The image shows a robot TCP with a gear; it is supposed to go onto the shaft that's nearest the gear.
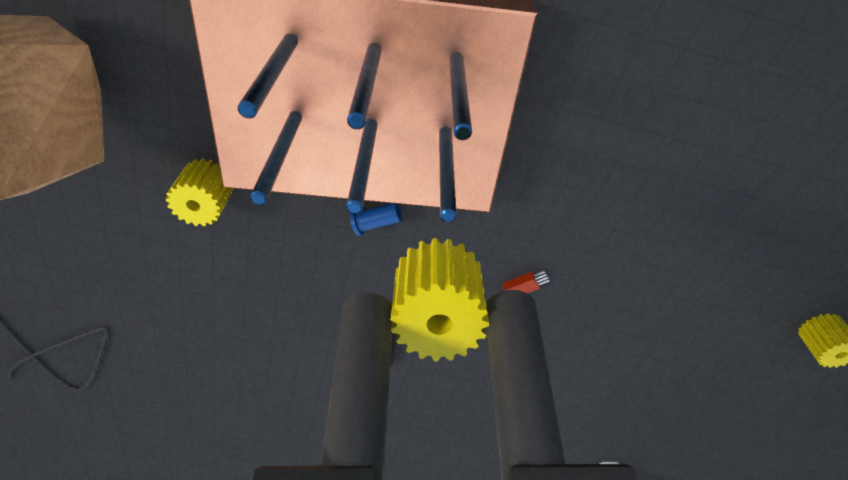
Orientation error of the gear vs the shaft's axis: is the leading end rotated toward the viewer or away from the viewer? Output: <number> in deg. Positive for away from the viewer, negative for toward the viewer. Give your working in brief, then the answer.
Leading end at (438, 275)
20 mm back along its center line: (439, 320)
If it were straight, that would be at (439, 330)
The difference has a component of 9.2 px toward the viewer
At about 2.58 px/mm, that's 9.2 / 2.58 = 3.6 mm
Its back end leans asin(3.6 / 20) = 10° that way, so its leading end points away from the viewer
Final answer: 10

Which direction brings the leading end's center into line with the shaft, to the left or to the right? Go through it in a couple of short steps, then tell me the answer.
Leading end at (438, 275), shaft at (448, 217)
Gap along the axis ≈ 27.2 mm
Pushed straight on, it lands at (438, 216)
Its miss has a component of 10.4 px to the left
Scale that way ≈ 3.07 px/mm
Offset = 10.4 / 3.07 = 3.4 mm
Final answer: Right

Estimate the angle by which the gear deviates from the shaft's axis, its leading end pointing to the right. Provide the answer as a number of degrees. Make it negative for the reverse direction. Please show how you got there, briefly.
Leading end at (438, 275)
20 mm back along its center line: (439, 320)
If it were straight, that would be at (439, 330)
The difference has a component of 0.7 px to the right
At about 3.96 px/mm, that's 0.7 / 3.96 = 0.2 mm
Its back end leans asin(0.2 / 20) = 1° that way, so its leading end points to the left
Final answer: -1
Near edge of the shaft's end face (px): (448, 212)
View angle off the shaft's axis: 38°
